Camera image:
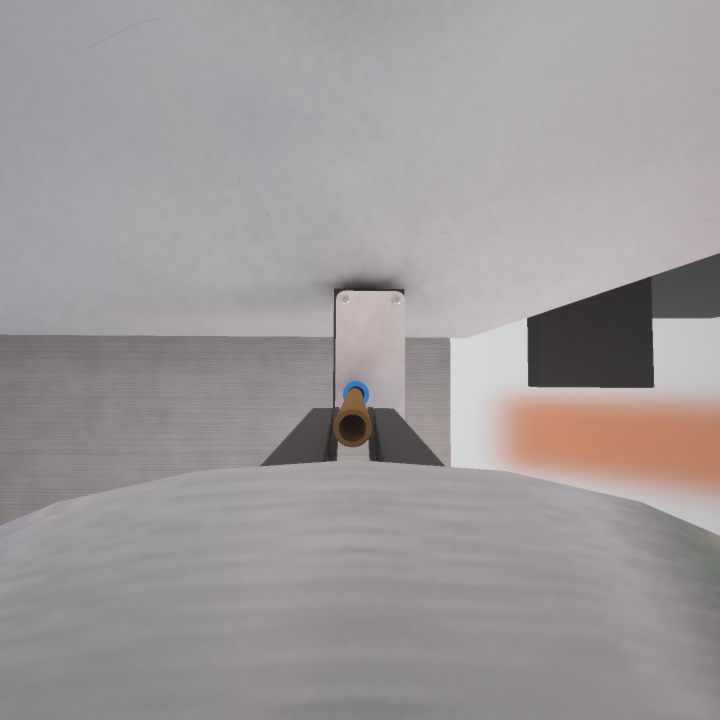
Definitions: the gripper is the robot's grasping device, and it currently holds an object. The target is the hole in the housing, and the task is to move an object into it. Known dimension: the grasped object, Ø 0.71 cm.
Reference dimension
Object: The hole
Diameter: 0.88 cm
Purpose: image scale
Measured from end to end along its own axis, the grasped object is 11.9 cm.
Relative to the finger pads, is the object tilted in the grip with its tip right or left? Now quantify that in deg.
0°
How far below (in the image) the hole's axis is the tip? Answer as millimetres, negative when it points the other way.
0.0
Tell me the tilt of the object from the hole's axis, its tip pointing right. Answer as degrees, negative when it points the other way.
0
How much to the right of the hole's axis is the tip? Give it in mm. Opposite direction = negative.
-0.7
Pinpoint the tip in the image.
(354, 395)
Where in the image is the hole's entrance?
(356, 394)
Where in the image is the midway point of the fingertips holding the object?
(353, 414)
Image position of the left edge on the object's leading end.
(347, 395)
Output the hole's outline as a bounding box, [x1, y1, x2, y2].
[347, 386, 364, 403]
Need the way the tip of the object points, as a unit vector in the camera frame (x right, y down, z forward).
[-0.01, 0.04, 1.00]
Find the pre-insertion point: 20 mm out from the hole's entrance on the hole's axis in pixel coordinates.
(356, 396)
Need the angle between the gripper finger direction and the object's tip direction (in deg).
25
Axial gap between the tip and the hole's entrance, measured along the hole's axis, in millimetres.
Hard to tell from nearly end-on: about 0 to 18 mm. A side view would help.
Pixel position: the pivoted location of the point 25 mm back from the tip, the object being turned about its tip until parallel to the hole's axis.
(354, 398)
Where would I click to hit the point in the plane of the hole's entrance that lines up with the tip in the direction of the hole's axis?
(354, 394)
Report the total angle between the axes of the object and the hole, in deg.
0
